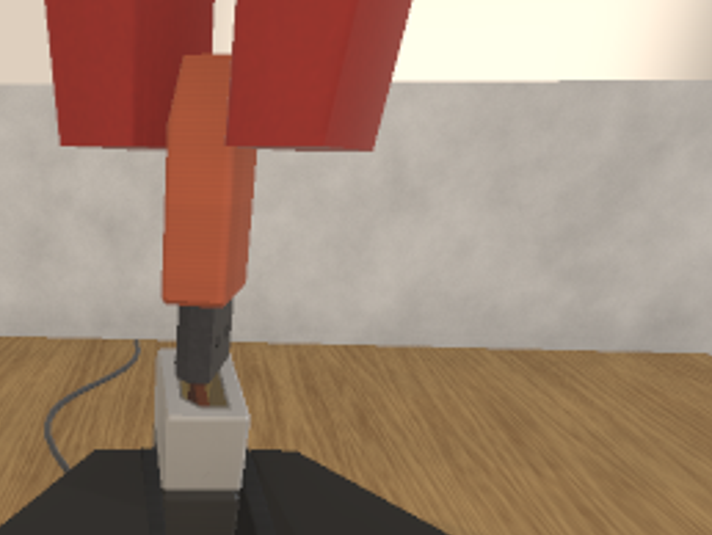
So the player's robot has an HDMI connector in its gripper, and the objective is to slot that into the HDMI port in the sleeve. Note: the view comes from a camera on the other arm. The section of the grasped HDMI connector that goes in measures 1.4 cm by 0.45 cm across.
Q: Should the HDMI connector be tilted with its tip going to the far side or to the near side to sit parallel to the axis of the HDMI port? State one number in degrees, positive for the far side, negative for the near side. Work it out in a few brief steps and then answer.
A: If it were straight, the HDMI connector would be seen about 65° from end-on
It's seen about 76° from end-on
Its rear end leans 76 - 65 = 11° to the far side, so its tip points to the near side
So: 11

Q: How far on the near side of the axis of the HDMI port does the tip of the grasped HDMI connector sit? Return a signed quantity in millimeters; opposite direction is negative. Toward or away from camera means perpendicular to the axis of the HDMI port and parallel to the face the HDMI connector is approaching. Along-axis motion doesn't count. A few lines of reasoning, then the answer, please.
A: Tip at [201, 369], HDMI port at [200, 379]
Gap along the axis ≈ 1.4 mm
Pushed straight in, it lands at [200, 379]
Its miss has a component of 0.1 px to the near side
Scale that way ≈ 3.55 px/mm
Offset = 0.1 / 3.55 = 0.0 mm
So: 0.0

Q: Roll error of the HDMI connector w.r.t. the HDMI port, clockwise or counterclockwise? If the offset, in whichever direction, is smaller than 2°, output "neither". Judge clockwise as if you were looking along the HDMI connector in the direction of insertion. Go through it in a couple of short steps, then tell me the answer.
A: Across its tip, its midline runs from [183, 367] to [219, 371]
Matched to the HDMI port, that would run from [183, 369] to [219, 369]
So it's rolled about 18° clockwise
So: clockwise

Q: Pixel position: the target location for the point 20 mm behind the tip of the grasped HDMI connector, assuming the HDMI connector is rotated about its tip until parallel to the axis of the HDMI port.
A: [216, 198]
